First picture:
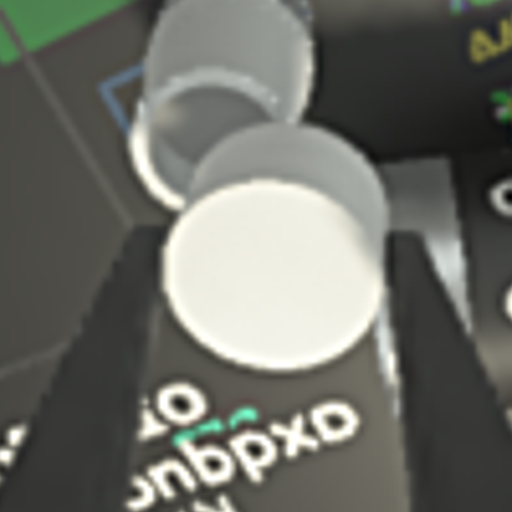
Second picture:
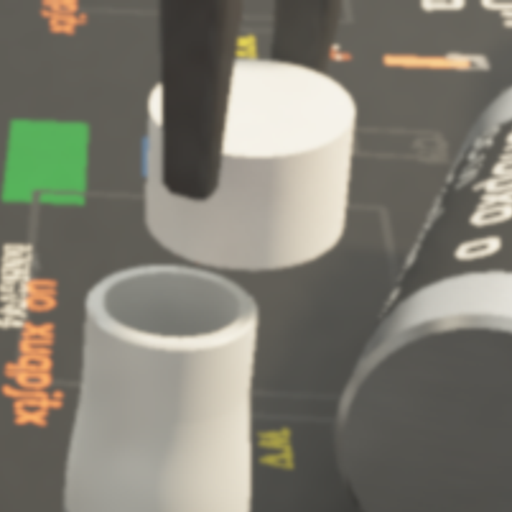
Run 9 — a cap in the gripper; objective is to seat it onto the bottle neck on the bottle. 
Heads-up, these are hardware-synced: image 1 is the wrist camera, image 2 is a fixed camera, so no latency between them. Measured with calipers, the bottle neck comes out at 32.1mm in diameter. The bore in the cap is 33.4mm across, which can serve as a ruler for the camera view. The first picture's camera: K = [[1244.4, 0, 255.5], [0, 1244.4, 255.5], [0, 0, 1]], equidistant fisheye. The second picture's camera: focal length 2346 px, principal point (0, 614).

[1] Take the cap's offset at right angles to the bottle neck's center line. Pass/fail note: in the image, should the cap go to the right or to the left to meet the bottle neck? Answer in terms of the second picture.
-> To the left
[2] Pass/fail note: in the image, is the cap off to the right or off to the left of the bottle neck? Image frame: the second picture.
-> Off to the right
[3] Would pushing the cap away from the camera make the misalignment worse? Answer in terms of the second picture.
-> Yes
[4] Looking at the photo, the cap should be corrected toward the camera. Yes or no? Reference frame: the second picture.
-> Yes
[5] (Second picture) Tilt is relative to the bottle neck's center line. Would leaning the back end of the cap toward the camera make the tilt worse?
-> Yes
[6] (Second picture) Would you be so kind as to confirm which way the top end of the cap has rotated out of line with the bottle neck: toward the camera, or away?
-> Toward
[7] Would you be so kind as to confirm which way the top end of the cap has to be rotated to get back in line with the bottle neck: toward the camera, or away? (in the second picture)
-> Away
